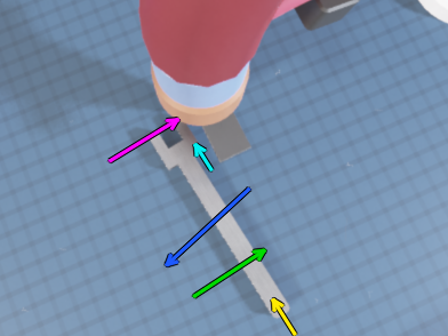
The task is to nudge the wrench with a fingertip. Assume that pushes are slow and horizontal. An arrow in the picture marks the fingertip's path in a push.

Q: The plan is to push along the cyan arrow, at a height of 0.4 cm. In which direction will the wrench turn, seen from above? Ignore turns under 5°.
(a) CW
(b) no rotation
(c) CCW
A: b
